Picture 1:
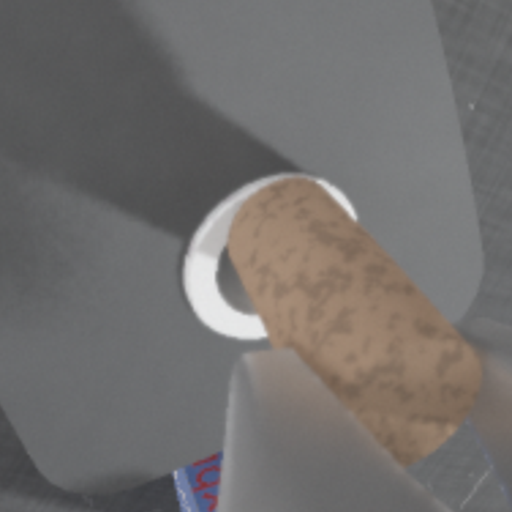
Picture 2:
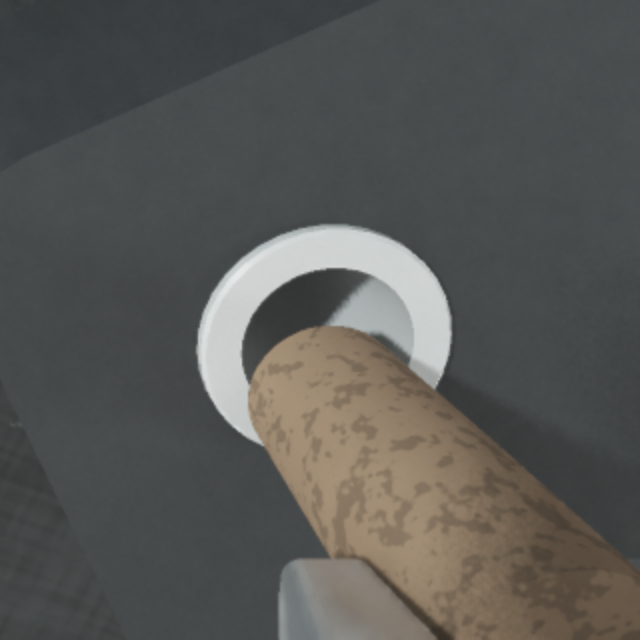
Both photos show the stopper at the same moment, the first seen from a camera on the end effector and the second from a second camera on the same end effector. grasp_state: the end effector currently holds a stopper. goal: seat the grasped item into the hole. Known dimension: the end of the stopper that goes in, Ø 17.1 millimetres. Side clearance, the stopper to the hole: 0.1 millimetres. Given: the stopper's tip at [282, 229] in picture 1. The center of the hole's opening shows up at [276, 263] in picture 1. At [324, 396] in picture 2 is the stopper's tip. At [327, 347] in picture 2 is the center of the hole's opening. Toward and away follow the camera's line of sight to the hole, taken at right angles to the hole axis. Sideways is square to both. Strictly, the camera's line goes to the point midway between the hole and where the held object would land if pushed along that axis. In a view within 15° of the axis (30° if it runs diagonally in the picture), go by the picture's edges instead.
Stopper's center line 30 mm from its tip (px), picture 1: [376, 369]
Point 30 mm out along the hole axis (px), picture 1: [367, 401]
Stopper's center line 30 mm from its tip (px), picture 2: [503, 609]
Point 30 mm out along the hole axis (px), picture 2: [504, 552]
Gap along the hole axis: 0 mm
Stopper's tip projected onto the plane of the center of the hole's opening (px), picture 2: [322, 394]
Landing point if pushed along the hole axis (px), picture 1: [282, 228]
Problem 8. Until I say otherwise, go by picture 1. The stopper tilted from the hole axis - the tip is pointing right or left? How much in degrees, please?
Right, 1°
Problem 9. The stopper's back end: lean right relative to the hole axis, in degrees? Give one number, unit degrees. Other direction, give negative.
-1
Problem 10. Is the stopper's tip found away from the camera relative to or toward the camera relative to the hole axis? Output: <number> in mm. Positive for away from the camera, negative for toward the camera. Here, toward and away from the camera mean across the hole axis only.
-4
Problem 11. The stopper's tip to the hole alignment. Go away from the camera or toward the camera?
Away
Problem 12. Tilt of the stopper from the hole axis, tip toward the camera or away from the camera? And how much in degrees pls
0°
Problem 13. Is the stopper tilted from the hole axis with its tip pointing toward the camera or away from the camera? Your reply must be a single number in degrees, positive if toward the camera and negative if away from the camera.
0
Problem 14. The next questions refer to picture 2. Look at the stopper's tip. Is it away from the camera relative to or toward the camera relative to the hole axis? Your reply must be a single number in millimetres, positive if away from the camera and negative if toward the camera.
4
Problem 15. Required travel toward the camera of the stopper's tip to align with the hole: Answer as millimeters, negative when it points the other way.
4
